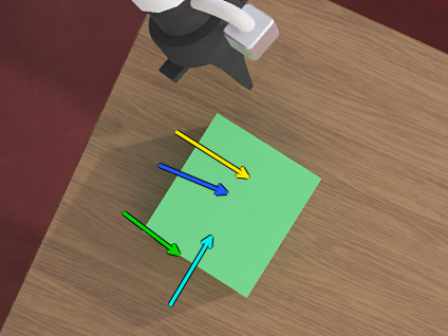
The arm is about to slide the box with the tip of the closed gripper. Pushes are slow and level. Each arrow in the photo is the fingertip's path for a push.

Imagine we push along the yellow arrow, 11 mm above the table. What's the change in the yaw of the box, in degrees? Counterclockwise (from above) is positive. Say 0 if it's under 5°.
-28
